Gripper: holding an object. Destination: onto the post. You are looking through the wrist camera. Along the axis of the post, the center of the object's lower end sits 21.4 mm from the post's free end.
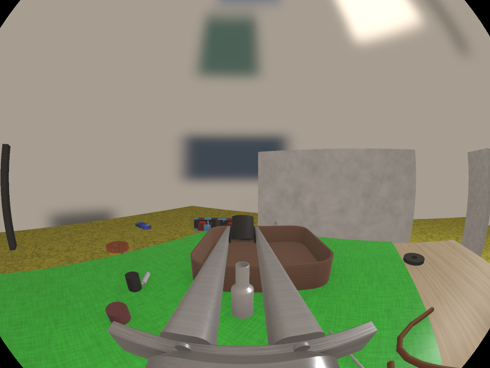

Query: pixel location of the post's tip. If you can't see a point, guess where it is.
(242, 264)
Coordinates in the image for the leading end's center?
(242, 239)
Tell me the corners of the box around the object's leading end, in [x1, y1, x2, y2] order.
[231, 238, 253, 240]
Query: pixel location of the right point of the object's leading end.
(253, 239)
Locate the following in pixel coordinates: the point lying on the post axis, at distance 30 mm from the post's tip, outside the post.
(242, 229)
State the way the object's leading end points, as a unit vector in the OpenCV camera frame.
[-0.02, 0.92, -0.40]
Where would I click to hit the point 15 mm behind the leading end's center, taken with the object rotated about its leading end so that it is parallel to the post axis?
(242, 221)
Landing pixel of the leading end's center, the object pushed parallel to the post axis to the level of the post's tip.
(242, 263)
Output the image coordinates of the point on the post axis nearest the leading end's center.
(242, 240)
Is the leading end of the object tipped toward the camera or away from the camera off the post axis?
Toward
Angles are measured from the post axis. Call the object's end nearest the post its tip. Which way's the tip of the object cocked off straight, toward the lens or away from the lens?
Toward
